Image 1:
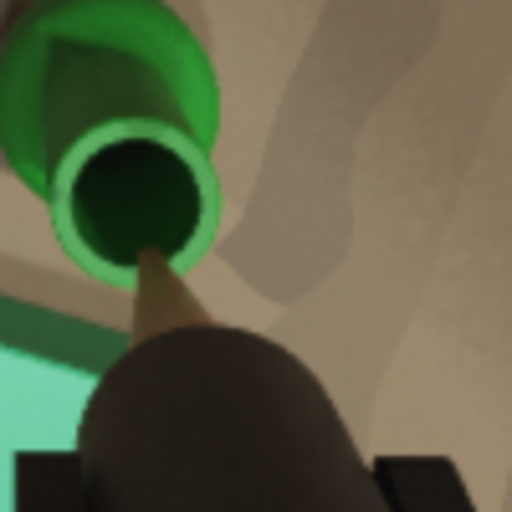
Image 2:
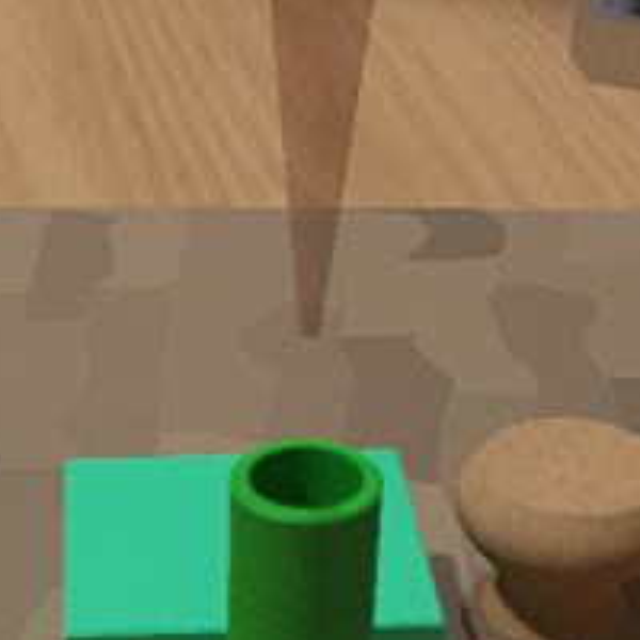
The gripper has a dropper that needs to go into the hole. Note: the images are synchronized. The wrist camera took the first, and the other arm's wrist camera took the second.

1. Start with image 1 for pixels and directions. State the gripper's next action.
It's lined up and straight, so slide it straight in.
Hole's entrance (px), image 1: (135, 203)
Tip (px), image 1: (150, 260)
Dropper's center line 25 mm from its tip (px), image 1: (178, 352)
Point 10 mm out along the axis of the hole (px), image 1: (143, 228)
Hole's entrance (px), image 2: (306, 477)
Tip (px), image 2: (309, 333)
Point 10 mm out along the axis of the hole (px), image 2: (309, 403)
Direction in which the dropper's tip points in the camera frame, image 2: [0.03, 0.82, 0.57]
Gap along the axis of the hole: 0.0187 m
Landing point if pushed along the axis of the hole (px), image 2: (304, 474)
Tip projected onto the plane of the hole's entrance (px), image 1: (135, 209)
